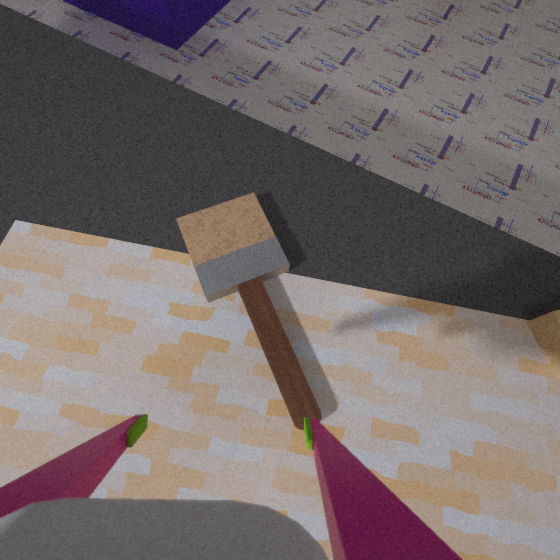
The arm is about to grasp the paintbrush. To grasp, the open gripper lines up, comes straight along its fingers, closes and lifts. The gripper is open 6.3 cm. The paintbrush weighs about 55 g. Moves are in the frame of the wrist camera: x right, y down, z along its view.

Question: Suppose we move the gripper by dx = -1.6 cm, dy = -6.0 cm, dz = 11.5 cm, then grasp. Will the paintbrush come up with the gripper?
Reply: Yes
